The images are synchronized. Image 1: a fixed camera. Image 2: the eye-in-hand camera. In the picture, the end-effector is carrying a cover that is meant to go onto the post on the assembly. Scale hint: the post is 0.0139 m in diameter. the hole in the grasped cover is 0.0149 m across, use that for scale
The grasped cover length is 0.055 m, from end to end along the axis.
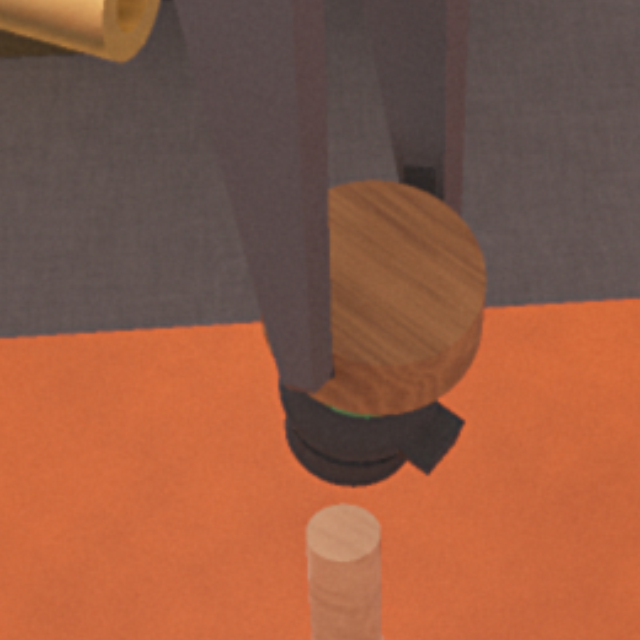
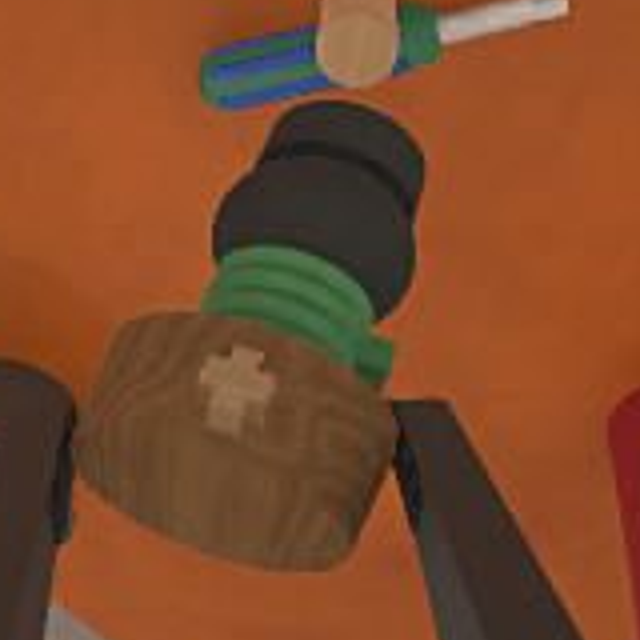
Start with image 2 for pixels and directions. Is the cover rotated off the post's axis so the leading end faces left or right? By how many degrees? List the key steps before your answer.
Leading end at [347, 159]
50 mm back along its center line: [222, 469]
If it were straight, that would be at [320, 429]
The difference has a component of 96.1 px left
At about 9.61 px/mm, that's 96.1 / 9.61 = 10.0 mm
Its rear end leans asin(10.0 / 50) = 12° that way, so its leading end points right
=> 12° right
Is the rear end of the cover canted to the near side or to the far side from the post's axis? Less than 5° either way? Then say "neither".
far side
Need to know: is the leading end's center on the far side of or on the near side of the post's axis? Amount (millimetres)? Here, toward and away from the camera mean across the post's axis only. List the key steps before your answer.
Image 2: leading end at [347, 159], post at [356, 51]
Image 1: leading end at [350, 428], post at [343, 532]
Let g be the gap along the axis, d the offset away from image 2's camera, and s the offset to the right in image 2
s ≈ -0.2 mm
In image 2 it looks 15.4 mm out along the axis: 0.44 g + 0.9 d = 15.4
In image 1 it looks 18.3 mm out along the axis: 0.64 g - 0.4 d + 0.65 s = 18.3
Solving: g = 30.2 mm, d = 2.3 mm
=> 2.3 mm to the far side
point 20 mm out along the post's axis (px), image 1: [341, 461]
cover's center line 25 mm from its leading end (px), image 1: [363, 362]
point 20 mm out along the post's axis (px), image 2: [352, 110]
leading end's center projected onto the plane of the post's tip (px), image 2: [354, 63]
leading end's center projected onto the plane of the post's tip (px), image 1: [353, 537]
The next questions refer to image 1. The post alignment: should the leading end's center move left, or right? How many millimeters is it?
1.9 mm left
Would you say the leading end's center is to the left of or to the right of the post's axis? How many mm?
1.9 mm right
